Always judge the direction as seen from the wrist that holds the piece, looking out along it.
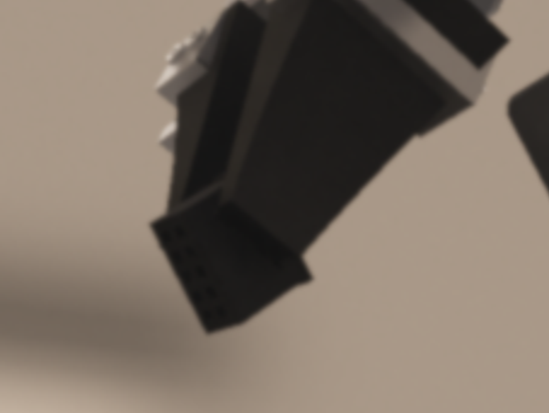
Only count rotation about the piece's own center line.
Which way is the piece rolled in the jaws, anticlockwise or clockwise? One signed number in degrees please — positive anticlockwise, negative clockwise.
+8
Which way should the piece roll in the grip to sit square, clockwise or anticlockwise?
clockwise
